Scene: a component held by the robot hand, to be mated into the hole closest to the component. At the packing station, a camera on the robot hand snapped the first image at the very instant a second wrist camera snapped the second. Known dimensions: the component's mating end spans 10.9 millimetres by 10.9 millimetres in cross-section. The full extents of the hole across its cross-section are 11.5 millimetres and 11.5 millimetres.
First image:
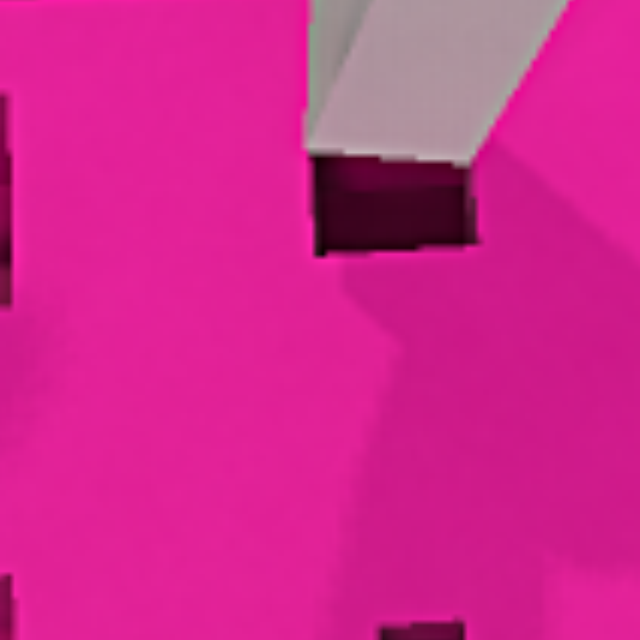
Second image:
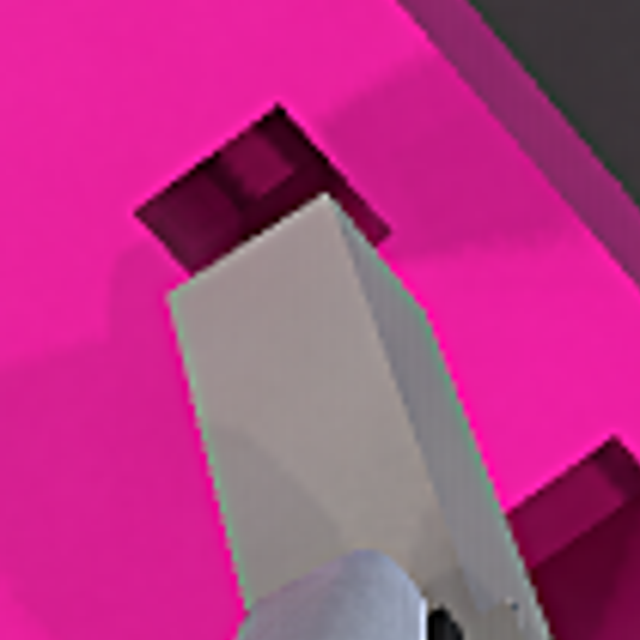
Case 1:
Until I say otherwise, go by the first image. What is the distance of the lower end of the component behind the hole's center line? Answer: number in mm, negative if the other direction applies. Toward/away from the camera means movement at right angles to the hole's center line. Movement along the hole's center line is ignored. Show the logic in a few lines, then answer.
The first image: tip at [389, 81], hole at [392, 174]
The second image: tip at [298, 303], hole at [264, 223]
Let g be the gap along the axis, d the offset away from the first image's camera, and s the offset to the right in the first image
s ≈ 0.1 mm
In the first image it looks 6.2 mm out along the axis: 0.33 g + 0.94 d = 6.2
In the second image it looks 4.8 mm out along the axis: 0.41 g - 0.49 d + 0.77 s = 4.8
Solving: g = 13.7 mm, d = 1.8 mm
=> +1.8
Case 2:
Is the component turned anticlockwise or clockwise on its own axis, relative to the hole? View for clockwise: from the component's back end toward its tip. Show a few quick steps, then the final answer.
Across its tip, its midline runs from [307, 74] to [470, 88]
Matched to the hole, that would run from [307, 80] to [469, 82]
So it's rolled about 5° clockwise
=> Clockwise
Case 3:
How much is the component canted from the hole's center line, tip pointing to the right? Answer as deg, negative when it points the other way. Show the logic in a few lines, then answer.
Tip at [389, 81]
10 mm back along its center line: [418, 22]
If it were straight, that would be at [387, 23]
The difference has a component of 31.6 px to the right
At about 15.91 px/mm, that's 31.6 / 15.91 = 2.0 mm
Its back end leans asin(2.0 / 10) = 12° that way, so its tip points to the left
=> -12
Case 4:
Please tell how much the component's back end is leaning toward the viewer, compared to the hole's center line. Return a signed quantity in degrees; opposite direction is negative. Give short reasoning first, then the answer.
Tip at [389, 81]
10 mm back along its center line: [418, 22]
If it were straight, that would be at [387, 23]
The difference has a component of 2.0 px away from the viewer
At about 14.53 px/mm, that's 2.0 / 14.53 = 0.1 mm
Its back end leans asin(0.1 / 10) = 1° that way, so its tip points toward the viewer
=> -1
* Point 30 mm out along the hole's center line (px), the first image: [386, 10]
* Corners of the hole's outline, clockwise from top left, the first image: [306, 103], [467, 94], [479, 245], [314, 256]
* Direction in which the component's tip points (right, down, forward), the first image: [-0.24, 0.39, 0.89]
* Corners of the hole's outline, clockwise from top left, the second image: [132, 212], [279, 103], [393, 233], [249, 338]
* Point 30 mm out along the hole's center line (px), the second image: [286, 458]
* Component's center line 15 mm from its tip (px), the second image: [348, 461]
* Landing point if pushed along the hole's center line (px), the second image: [287, 207]
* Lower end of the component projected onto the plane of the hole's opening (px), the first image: [392, 150]
